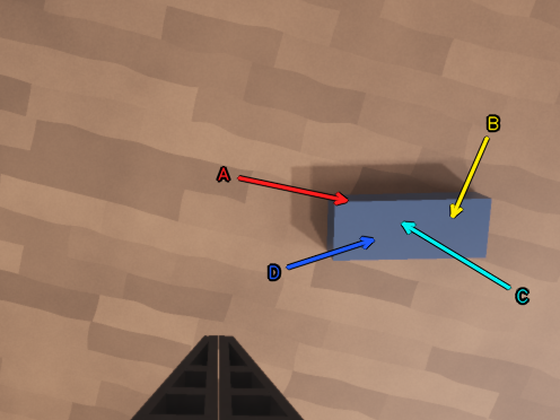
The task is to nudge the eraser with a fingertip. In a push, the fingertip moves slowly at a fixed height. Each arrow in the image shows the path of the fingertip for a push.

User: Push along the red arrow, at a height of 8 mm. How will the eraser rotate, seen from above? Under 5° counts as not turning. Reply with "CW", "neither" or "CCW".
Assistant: neither
